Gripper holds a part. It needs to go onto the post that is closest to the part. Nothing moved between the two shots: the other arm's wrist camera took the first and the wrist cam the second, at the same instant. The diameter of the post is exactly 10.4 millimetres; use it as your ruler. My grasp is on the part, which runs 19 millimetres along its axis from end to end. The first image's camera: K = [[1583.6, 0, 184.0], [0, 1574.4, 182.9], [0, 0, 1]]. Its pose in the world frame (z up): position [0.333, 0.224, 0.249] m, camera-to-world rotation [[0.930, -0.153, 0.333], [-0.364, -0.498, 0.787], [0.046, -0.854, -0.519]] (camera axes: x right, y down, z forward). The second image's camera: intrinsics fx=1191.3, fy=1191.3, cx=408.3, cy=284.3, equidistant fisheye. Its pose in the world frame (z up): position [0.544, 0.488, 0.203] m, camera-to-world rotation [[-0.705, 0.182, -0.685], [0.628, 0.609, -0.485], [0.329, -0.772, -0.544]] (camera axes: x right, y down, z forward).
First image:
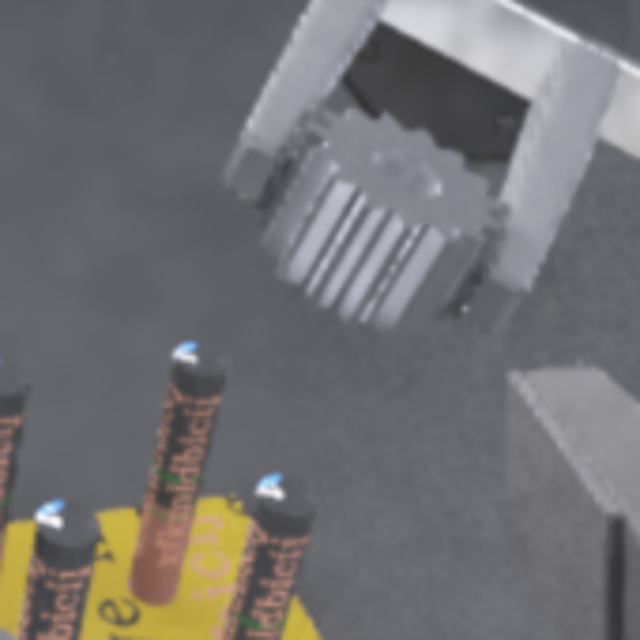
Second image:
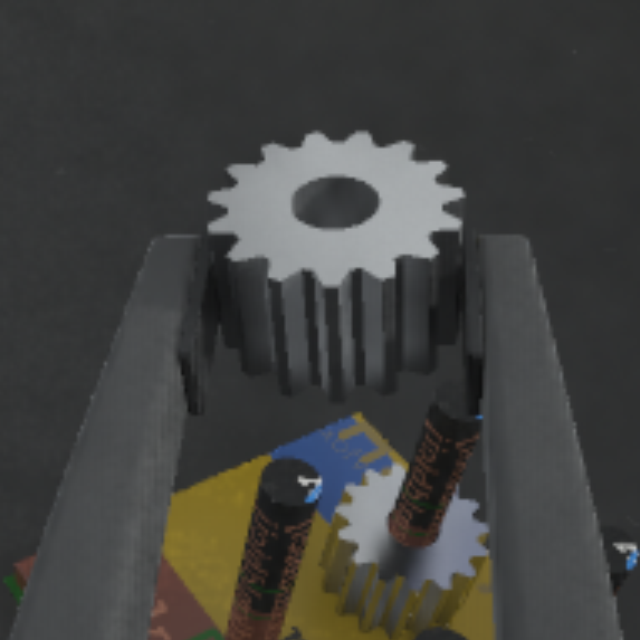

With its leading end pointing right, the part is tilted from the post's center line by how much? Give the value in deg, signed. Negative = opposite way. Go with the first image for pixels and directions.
-13
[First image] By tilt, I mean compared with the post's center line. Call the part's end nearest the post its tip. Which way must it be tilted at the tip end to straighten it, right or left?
right
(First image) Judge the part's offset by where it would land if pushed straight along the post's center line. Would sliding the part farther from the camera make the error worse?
Yes
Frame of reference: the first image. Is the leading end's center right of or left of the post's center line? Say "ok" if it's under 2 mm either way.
ok
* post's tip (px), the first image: (289, 495)
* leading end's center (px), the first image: (352, 267)
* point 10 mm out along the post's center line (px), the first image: (301, 449)
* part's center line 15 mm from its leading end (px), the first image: (394, 195)
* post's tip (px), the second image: (291, 481)
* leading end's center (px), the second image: (340, 316)
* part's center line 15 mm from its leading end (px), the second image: (336, 230)
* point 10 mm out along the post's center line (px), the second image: (301, 442)
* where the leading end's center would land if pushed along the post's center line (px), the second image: (289, 508)
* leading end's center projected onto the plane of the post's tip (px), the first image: (296, 476)
